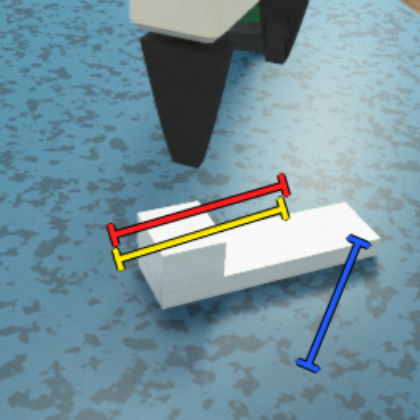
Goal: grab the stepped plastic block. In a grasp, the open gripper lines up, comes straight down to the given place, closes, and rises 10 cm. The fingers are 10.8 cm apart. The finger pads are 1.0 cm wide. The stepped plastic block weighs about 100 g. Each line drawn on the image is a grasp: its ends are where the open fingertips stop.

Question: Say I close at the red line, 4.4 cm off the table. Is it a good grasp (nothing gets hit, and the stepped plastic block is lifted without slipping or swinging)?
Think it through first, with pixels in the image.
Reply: Open fingertips: (113, 235) and (283, 185)
Way in: clear.
Between the pads: nothing. They close 0.7 cm short of it.
Answer: No
